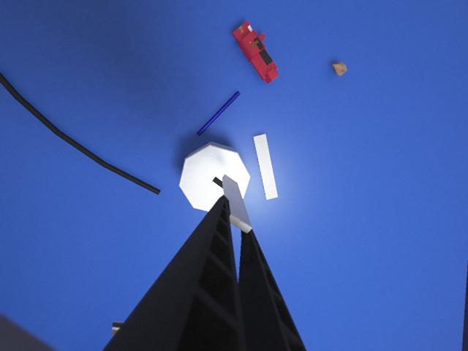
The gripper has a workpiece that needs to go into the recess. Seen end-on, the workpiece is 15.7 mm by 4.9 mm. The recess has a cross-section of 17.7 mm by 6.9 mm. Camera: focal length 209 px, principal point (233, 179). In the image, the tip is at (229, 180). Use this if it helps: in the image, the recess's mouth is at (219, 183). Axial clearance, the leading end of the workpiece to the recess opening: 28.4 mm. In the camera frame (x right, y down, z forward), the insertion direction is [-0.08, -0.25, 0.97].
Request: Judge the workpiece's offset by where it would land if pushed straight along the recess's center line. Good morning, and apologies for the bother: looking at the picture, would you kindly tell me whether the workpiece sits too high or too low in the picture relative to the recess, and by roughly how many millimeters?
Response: Too high, by 10.9 mm

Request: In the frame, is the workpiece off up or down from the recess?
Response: up

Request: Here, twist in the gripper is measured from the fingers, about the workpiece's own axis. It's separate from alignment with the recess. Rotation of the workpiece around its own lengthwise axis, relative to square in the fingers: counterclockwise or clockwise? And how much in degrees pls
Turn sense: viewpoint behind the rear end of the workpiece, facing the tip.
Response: Counterclockwise, 14°

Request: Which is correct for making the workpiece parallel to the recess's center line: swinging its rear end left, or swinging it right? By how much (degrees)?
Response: 0°

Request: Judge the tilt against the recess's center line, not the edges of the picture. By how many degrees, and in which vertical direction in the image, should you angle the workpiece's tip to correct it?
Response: 3° down

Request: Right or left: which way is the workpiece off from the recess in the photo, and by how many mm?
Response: Right, 9.4 mm

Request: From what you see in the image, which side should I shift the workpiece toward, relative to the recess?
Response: The left

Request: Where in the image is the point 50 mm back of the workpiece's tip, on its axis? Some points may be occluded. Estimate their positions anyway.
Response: (234, 199)

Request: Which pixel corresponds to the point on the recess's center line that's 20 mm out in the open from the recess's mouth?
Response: (220, 188)

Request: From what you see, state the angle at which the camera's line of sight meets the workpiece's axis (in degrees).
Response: 18°

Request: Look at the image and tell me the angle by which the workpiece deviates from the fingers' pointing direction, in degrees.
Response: 5°

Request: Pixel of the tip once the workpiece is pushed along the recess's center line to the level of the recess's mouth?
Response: (228, 173)

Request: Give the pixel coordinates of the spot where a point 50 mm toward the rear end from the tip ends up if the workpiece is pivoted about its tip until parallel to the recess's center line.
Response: (233, 196)
